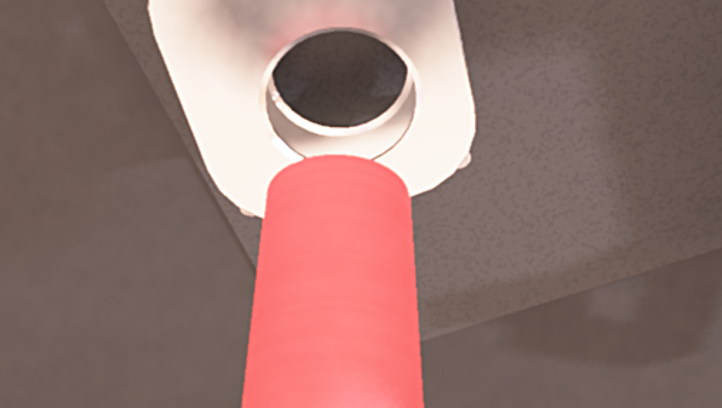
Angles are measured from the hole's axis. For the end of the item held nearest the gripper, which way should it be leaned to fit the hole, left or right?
right
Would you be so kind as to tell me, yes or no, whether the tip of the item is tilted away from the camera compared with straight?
No
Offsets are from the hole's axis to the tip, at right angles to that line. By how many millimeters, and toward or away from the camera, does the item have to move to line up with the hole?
6.6 mm toward the camera.
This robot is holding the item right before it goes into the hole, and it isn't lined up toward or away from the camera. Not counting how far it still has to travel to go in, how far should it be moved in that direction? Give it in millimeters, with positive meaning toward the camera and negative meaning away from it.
+6.6 mm
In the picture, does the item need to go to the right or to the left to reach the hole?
It needs to go to the right.
